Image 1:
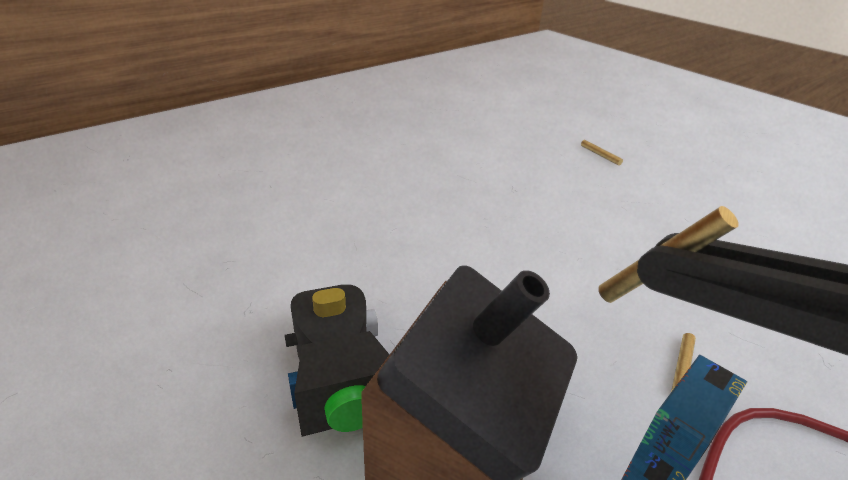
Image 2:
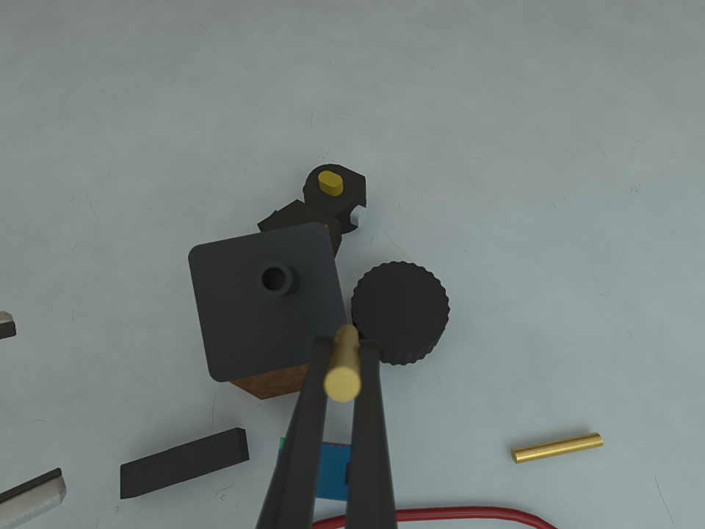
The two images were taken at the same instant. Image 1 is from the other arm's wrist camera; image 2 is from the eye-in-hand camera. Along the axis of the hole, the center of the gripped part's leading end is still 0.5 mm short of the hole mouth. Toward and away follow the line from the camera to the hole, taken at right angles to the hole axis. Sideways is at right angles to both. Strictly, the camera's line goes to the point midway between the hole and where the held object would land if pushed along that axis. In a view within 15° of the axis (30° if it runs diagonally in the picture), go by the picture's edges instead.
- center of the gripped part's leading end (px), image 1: x=606, y=293
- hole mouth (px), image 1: x=533, y=286
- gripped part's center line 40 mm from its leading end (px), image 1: x=710, y=227
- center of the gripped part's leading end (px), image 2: x=347, y=334
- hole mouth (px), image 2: x=273, y=278
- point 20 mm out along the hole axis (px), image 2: x=261, y=276
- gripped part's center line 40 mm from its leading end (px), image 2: x=343, y=375
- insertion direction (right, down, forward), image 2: [-0.05, 0.08, 1.00]
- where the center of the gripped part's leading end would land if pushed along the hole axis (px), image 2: x=347, y=334
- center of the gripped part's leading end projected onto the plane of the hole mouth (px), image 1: x=605, y=294
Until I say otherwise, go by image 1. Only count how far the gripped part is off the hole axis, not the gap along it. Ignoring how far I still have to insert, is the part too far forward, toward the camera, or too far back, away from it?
It's too far back.
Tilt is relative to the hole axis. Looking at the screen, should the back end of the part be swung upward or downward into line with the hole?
upward
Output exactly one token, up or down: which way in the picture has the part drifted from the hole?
down
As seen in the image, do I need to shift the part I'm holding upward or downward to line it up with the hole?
upward
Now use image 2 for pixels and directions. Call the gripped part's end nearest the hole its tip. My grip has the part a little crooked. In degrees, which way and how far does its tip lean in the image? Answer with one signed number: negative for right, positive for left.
-3°
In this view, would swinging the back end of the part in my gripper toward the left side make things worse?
Yes
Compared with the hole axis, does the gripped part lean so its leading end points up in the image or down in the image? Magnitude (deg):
up, 5 degrees
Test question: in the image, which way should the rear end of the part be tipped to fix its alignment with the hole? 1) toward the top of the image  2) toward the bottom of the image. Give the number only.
1
